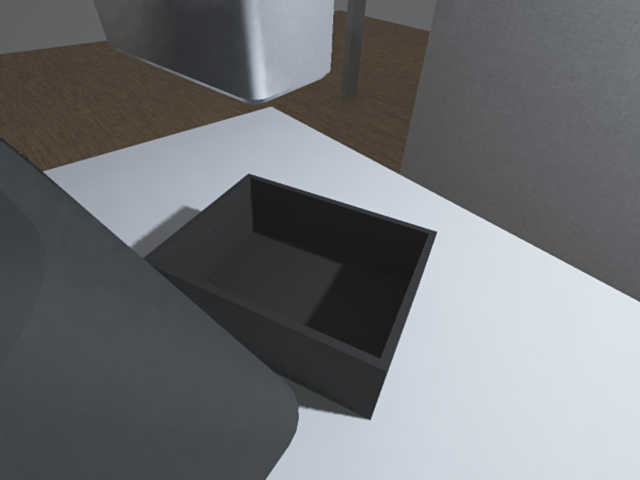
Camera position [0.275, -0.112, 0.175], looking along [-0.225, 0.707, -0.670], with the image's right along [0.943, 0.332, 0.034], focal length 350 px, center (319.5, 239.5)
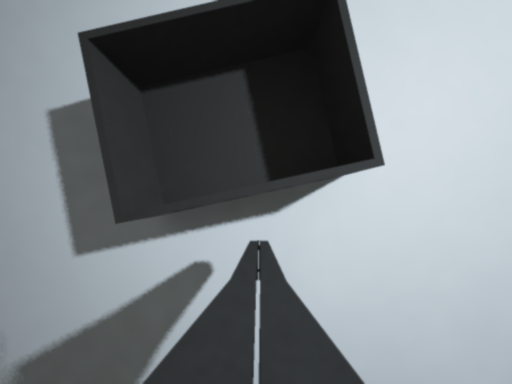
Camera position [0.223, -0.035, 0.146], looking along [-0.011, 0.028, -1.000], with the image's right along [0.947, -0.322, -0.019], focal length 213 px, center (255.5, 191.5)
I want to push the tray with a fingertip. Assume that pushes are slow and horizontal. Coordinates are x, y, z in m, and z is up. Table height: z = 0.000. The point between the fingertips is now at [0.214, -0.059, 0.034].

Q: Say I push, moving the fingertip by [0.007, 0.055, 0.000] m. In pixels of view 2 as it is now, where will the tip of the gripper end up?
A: [238, 142]

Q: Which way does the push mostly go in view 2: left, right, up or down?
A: up

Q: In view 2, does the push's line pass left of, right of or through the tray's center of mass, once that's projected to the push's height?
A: Through it

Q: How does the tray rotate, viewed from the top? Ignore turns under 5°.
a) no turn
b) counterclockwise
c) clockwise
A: a

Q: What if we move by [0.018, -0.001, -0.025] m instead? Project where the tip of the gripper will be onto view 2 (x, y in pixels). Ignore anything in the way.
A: [286, 229]
